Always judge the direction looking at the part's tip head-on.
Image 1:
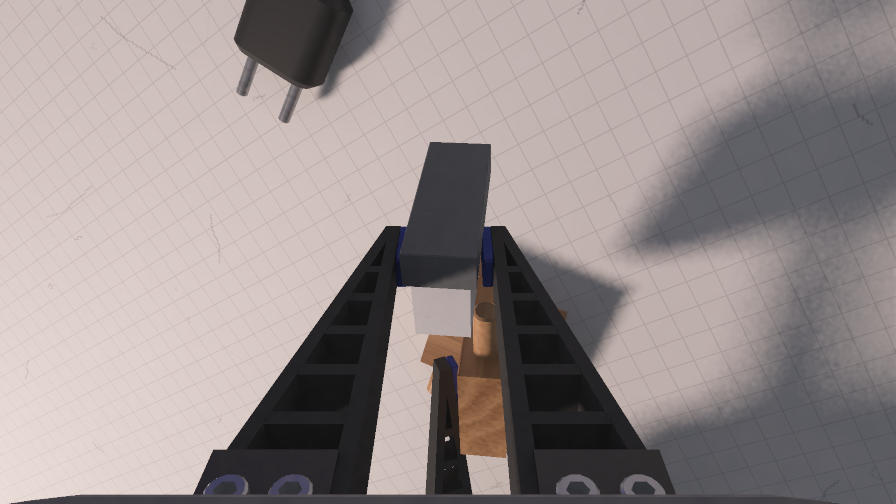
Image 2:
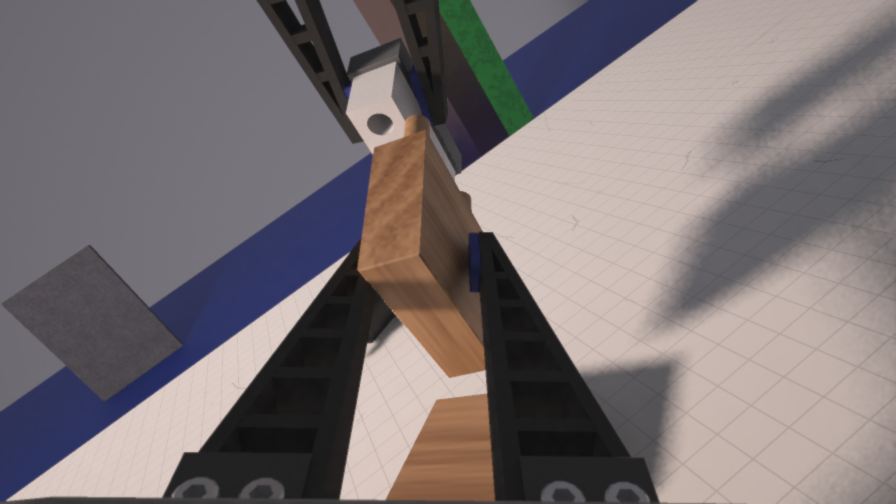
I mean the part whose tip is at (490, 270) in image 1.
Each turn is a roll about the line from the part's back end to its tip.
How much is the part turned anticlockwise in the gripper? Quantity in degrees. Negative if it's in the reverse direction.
-24
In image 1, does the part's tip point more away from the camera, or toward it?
Toward
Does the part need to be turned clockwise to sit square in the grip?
No
